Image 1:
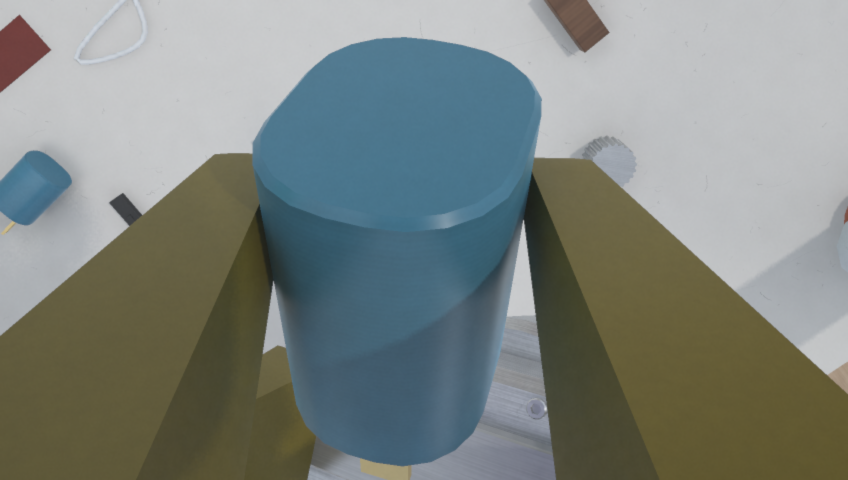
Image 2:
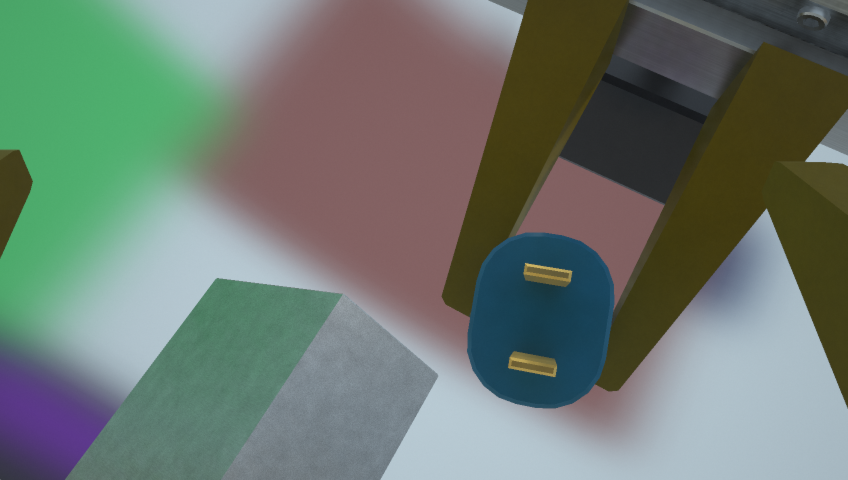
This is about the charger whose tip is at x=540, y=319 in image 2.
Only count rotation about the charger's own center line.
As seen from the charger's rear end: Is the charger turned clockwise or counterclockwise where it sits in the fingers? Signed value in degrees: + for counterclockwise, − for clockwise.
-18

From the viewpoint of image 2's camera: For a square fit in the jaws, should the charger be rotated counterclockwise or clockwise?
Clockwise

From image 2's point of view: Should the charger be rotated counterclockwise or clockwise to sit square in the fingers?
Clockwise

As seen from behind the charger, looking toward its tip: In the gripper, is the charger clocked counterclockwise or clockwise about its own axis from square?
Clockwise
